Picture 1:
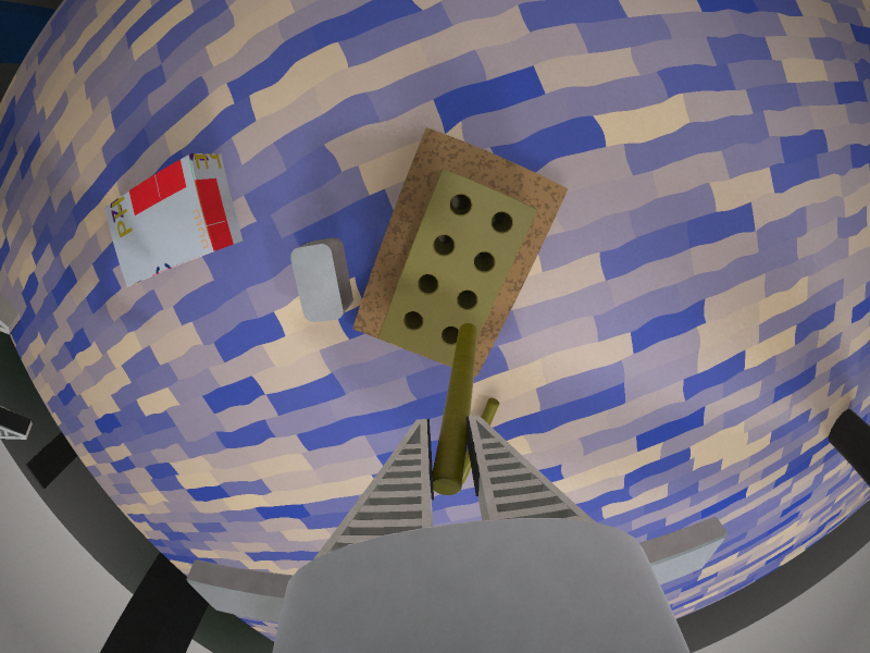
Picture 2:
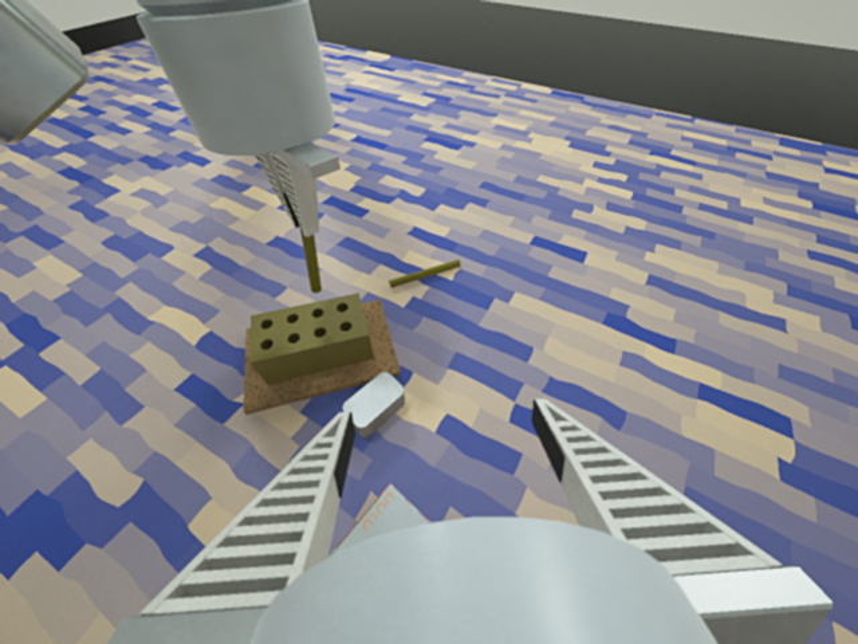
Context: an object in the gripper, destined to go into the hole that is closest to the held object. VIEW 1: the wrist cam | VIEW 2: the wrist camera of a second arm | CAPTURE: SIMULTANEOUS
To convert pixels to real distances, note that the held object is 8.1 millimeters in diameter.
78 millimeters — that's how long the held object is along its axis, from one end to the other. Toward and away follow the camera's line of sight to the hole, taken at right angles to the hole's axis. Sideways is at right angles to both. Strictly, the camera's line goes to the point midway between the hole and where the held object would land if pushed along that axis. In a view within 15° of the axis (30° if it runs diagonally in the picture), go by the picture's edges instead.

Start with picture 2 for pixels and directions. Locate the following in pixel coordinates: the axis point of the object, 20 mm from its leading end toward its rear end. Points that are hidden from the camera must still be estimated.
(313, 270)
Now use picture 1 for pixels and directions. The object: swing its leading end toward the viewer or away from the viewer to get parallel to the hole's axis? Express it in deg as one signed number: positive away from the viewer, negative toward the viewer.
7.0
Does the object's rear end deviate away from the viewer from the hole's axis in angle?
Yes
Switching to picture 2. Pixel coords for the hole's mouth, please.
(317, 312)
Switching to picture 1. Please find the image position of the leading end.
(468, 331)
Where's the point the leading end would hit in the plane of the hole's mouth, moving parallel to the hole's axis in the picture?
(467, 311)
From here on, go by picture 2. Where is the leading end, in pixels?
(316, 289)
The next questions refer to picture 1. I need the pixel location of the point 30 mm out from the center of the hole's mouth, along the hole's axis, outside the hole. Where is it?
(468, 324)
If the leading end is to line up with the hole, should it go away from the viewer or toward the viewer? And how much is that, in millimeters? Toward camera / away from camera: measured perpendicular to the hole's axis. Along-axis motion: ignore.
5.9 mm toward
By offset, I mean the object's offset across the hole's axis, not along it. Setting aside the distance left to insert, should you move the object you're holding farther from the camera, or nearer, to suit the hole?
Nearer
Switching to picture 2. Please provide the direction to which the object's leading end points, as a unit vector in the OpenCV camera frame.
[-0.15, 0.61, 0.78]
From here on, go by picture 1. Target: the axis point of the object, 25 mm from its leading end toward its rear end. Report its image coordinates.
(463, 366)
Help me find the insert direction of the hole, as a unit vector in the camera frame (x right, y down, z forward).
[0.07, -0.39, 0.92]
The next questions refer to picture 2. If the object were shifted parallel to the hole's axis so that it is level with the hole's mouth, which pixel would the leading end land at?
(323, 309)
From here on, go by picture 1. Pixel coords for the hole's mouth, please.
(467, 300)
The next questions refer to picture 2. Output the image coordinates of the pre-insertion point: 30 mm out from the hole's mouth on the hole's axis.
(306, 287)
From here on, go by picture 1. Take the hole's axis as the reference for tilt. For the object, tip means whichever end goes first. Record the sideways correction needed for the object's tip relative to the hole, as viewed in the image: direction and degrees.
Left, 4.9°
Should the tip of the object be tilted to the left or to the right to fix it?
The tip should be tilted to the left.
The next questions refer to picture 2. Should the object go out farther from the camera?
No
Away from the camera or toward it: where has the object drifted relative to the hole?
Away from it
